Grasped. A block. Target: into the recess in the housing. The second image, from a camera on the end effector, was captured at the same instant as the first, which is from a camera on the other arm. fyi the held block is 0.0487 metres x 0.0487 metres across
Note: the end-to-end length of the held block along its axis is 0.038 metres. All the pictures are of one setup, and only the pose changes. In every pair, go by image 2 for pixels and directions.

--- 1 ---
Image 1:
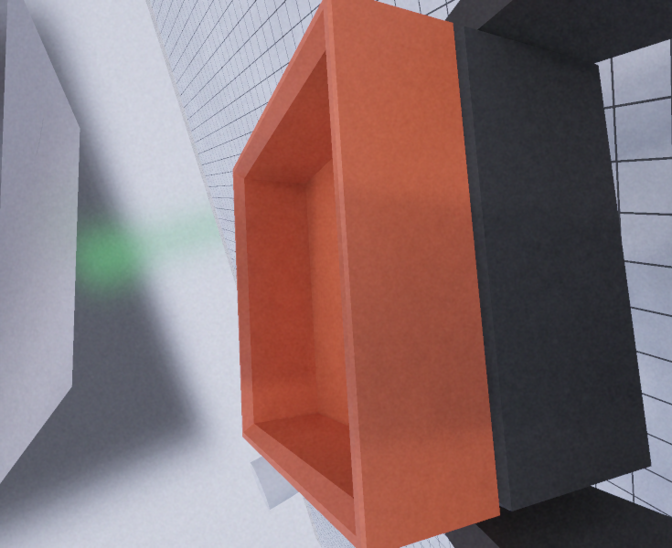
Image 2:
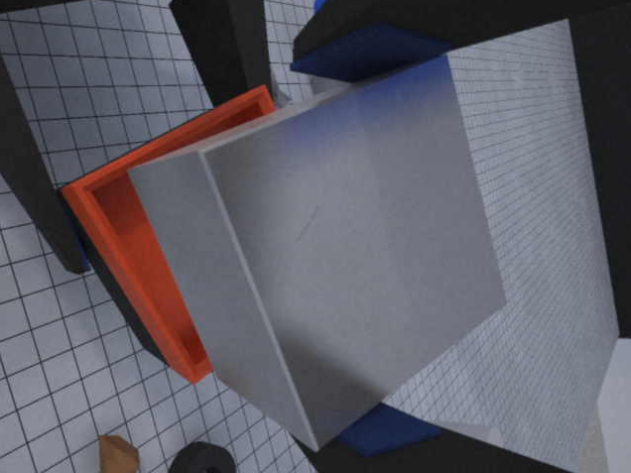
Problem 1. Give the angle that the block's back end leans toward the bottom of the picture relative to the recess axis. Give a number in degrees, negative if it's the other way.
+1.5
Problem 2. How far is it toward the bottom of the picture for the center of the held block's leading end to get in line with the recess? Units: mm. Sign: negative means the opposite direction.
0.0
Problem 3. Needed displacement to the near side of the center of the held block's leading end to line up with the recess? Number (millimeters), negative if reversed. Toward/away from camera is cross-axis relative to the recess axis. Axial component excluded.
-6.5

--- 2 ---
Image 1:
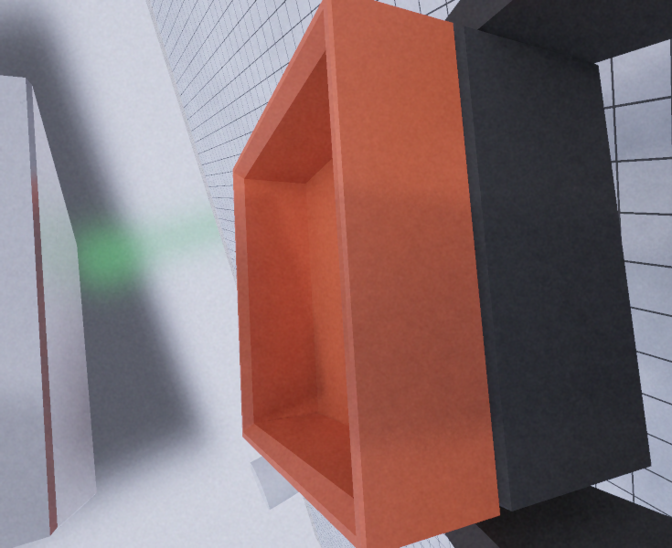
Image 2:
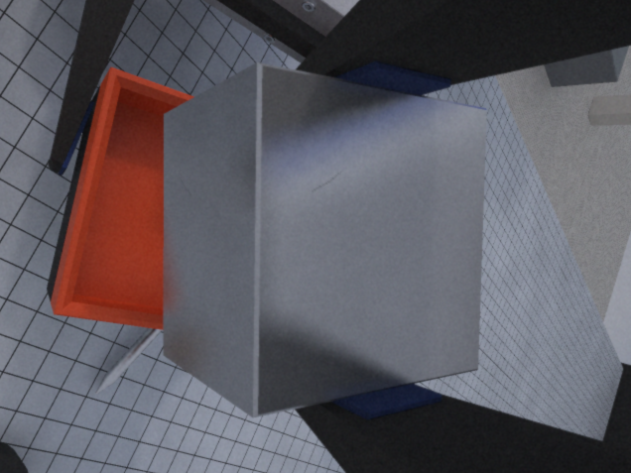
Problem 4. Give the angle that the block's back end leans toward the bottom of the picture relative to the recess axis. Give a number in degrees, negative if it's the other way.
-1.0
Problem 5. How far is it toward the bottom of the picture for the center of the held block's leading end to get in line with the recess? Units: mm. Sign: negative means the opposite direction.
-3.3
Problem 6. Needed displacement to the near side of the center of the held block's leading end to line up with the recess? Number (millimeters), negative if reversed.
+5.5

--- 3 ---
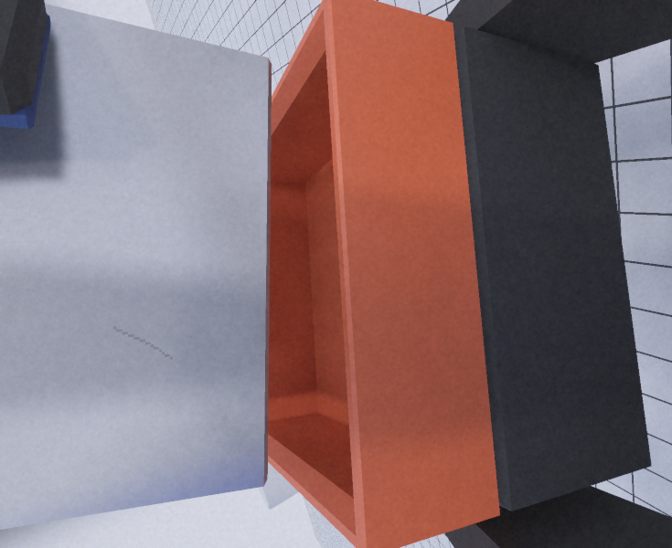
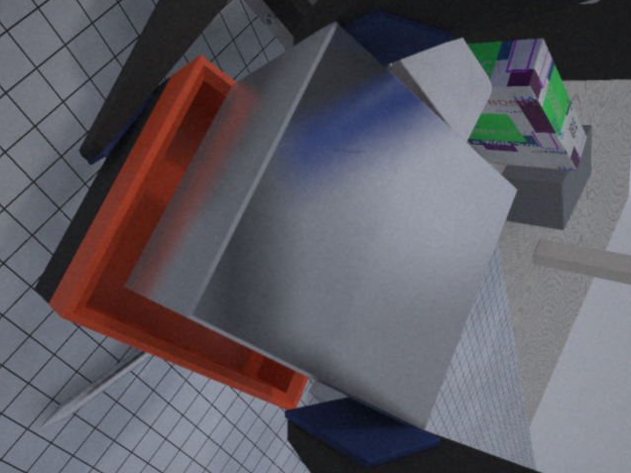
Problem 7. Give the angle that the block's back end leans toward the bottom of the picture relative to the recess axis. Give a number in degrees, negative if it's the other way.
-0.5
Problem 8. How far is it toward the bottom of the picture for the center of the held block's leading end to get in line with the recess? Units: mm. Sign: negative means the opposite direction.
+2.5
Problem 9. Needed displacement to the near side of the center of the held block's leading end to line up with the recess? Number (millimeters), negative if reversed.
+0.7

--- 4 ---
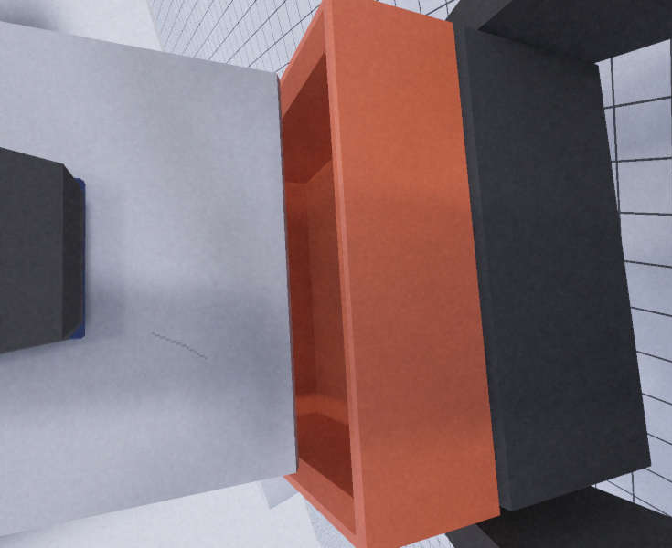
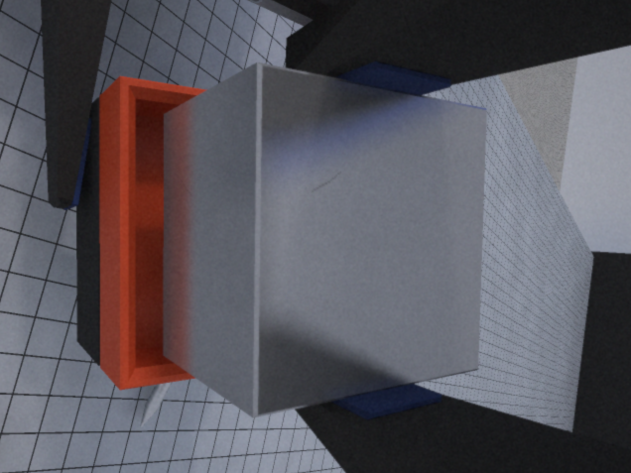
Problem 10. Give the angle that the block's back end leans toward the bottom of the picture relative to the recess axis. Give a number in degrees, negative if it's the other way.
0.0
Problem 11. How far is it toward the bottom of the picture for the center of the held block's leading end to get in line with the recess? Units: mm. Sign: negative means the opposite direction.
0.0
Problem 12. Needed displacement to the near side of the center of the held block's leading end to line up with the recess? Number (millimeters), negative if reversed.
0.0

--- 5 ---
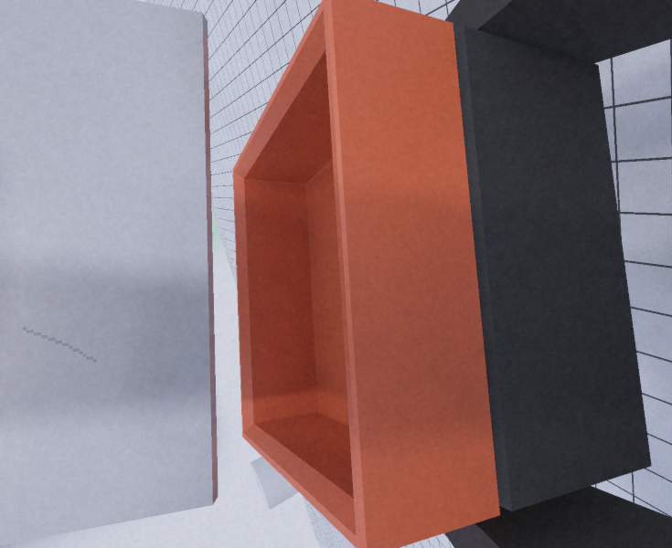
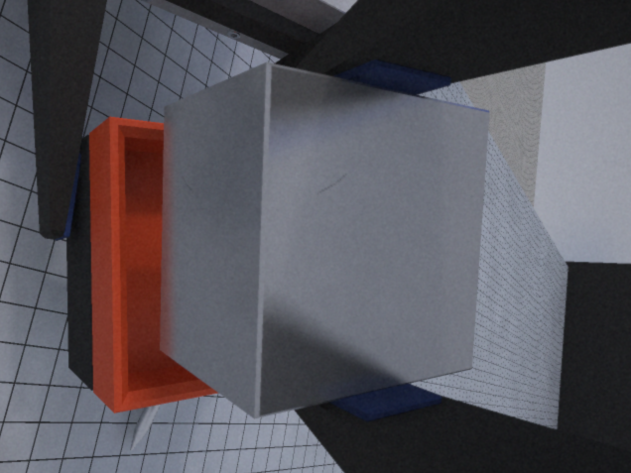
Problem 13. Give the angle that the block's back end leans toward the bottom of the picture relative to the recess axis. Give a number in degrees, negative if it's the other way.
+4.8
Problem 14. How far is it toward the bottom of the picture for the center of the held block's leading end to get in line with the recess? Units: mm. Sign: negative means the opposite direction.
+7.1
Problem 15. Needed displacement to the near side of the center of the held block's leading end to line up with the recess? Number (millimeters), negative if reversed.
-1.0
